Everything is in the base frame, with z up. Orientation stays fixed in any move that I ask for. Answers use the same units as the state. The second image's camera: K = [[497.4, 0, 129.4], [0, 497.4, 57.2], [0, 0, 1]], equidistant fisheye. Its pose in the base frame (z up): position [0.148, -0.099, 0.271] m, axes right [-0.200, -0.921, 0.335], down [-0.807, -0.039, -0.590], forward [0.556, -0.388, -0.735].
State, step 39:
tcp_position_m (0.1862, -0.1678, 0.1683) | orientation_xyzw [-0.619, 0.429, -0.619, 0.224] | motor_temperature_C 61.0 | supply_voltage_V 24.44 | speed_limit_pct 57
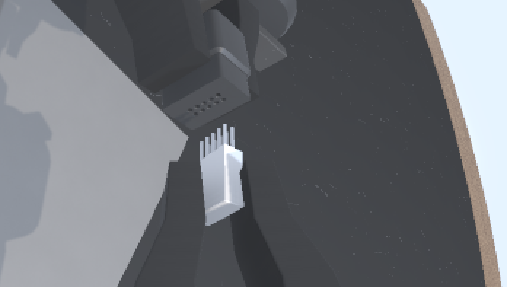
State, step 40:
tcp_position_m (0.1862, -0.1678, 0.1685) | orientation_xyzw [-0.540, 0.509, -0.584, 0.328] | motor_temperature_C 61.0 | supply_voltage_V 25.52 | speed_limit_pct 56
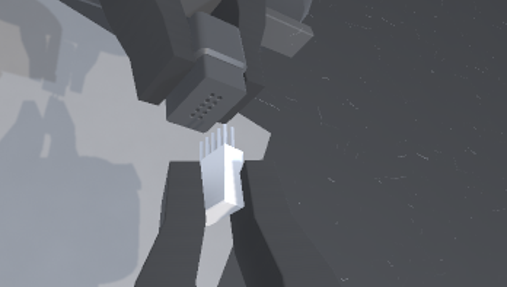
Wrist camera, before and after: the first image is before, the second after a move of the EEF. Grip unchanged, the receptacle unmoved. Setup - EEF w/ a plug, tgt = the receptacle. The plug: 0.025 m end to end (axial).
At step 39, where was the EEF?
(0.1862, -0.1678, 0.1683)

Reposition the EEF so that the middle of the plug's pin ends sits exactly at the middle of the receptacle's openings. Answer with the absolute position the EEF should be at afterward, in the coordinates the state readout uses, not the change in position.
(0.1964, -0.1684, 0.1667)
